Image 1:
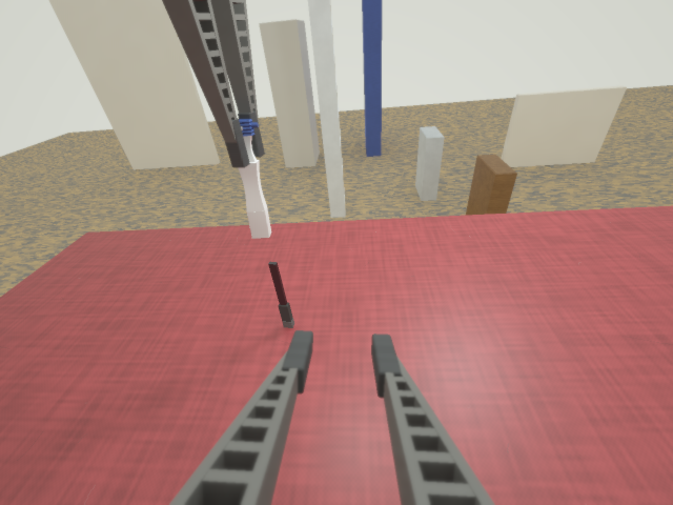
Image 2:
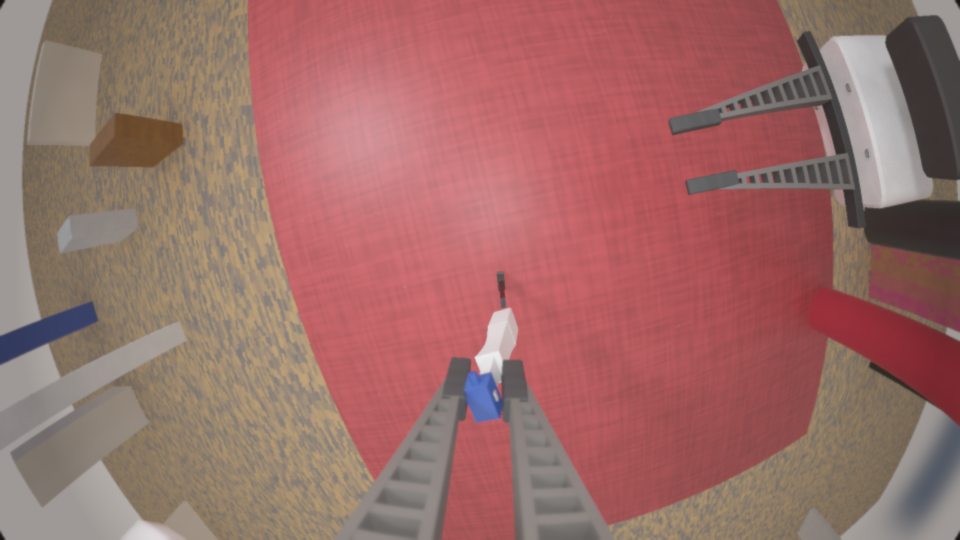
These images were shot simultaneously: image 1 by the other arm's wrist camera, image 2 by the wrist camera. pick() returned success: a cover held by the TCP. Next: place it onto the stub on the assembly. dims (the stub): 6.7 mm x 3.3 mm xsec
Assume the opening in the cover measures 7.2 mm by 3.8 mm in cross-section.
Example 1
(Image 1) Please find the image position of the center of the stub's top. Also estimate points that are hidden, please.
(272, 263)
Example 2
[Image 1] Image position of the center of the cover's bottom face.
(262, 235)
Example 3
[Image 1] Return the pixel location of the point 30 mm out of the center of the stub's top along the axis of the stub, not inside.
(264, 232)
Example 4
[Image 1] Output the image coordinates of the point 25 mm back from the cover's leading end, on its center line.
(256, 205)
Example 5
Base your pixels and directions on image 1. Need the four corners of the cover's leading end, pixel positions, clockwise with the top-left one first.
(254, 233), (271, 232), (269, 237), (251, 238)
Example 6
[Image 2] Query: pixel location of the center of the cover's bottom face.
(506, 321)
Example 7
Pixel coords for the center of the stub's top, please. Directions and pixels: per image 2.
(503, 302)
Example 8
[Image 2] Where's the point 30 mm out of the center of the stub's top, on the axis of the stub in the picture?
(504, 318)
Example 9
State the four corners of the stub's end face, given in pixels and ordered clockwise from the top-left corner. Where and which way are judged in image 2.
(500, 297), (505, 297), (506, 307), (501, 308)
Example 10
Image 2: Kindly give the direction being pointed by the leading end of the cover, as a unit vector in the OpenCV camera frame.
[0.17, -0.19, 0.97]
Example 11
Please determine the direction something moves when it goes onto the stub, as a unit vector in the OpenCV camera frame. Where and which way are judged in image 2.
[0.04, -0.19, 0.98]
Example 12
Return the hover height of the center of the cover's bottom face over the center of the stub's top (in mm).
27.6
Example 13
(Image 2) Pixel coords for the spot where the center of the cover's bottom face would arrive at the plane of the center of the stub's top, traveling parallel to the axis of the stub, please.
(504, 306)
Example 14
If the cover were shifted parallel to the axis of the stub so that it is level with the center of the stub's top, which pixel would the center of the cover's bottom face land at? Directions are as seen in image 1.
(269, 263)
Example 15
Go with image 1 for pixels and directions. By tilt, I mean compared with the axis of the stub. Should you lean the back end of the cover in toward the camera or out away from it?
toward
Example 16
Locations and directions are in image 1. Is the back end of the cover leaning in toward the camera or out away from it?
away
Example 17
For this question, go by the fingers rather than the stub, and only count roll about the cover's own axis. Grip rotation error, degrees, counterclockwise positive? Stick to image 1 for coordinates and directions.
+21°
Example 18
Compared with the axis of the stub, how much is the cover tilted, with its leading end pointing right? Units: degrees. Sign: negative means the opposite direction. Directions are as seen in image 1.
-4
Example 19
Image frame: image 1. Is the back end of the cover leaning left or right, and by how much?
Right, 4°
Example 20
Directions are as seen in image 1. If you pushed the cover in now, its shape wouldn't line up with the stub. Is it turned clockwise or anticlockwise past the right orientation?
It's turned anticlockwise past it.
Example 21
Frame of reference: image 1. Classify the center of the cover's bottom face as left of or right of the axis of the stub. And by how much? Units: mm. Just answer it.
2.4 mm left
